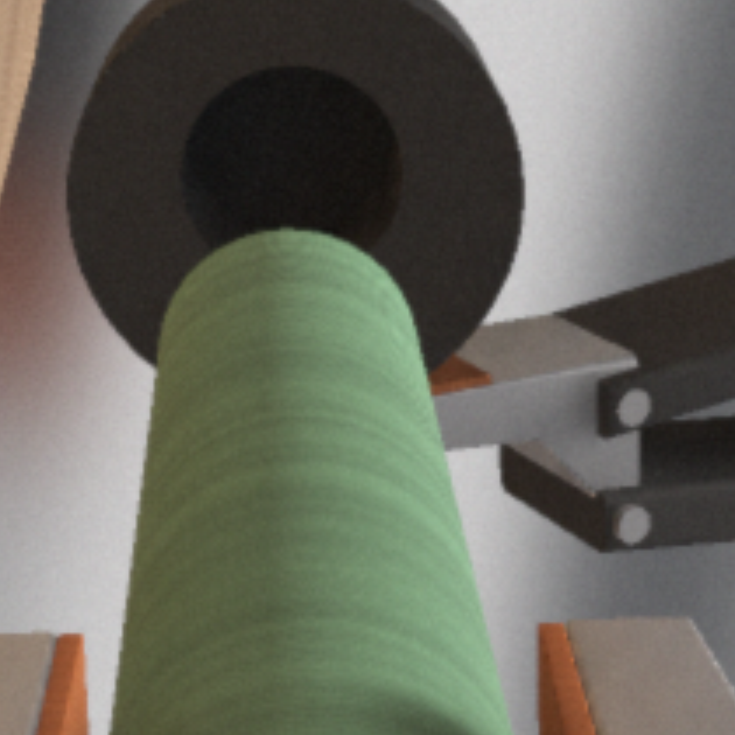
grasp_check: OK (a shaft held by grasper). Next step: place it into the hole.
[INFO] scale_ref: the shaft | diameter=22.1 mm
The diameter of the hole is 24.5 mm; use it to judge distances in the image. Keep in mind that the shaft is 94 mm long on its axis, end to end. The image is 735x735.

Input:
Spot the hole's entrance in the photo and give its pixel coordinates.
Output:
(291, 175)
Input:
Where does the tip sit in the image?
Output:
(287, 346)
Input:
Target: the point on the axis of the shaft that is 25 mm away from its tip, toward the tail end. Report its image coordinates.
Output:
(293, 453)
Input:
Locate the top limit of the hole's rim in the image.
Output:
(292, 65)
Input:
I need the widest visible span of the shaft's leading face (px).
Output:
208
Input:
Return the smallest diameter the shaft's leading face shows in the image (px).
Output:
198
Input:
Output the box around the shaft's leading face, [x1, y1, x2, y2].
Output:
[184, 246, 391, 444]
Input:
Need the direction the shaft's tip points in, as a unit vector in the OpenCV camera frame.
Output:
[0.01, -0.20, 0.98]
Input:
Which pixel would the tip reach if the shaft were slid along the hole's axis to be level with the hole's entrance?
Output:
(284, 196)
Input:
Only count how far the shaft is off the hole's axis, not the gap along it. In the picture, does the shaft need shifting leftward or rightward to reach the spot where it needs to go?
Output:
It needs shifting rightward.
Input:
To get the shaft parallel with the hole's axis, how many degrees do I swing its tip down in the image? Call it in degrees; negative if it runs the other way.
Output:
0
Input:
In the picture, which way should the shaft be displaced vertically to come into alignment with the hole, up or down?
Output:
Up
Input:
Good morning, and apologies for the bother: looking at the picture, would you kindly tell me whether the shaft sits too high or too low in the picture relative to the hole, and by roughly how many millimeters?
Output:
Too low, by 2.4 mm
